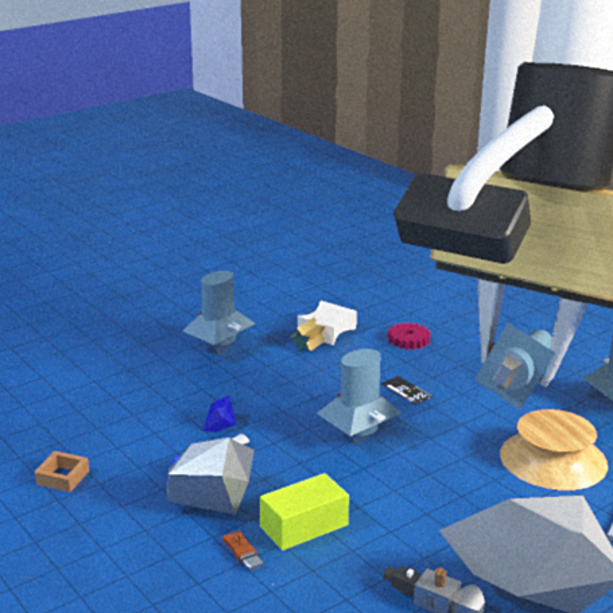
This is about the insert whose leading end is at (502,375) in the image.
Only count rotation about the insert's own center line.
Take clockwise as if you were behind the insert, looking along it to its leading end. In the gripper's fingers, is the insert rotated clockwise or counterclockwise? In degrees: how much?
counterclockwise, 20°
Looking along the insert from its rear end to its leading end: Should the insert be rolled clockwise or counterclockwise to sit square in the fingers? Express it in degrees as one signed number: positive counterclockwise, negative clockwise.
-20
